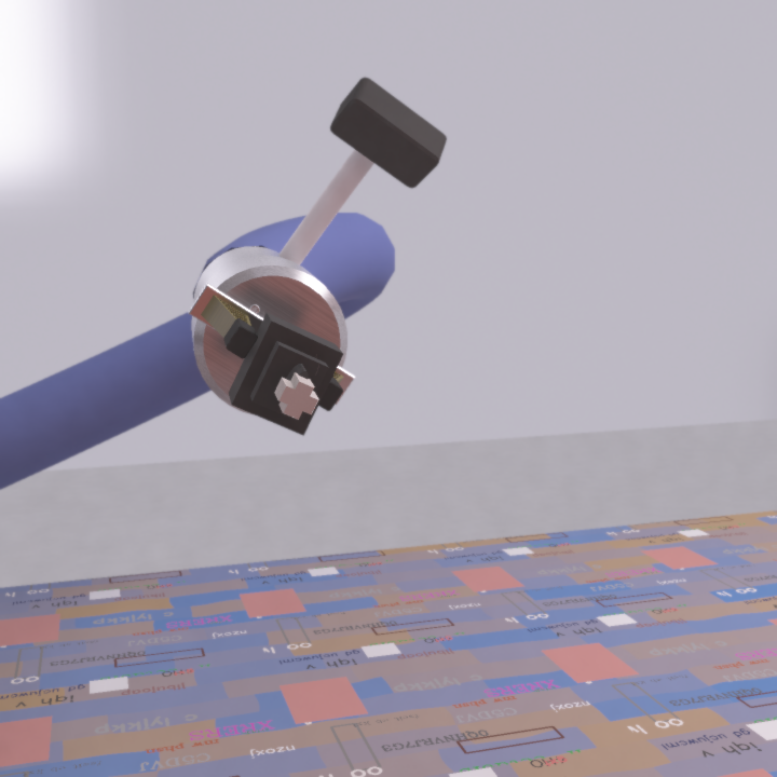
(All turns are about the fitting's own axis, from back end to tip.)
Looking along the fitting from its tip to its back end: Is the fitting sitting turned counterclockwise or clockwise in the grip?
Counterclockwise
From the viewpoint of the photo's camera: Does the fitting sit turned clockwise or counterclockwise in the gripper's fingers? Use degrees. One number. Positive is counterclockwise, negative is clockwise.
8
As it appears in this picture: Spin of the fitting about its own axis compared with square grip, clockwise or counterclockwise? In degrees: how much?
8° counterclockwise
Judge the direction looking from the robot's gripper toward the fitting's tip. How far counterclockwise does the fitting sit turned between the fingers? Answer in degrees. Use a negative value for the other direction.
-8
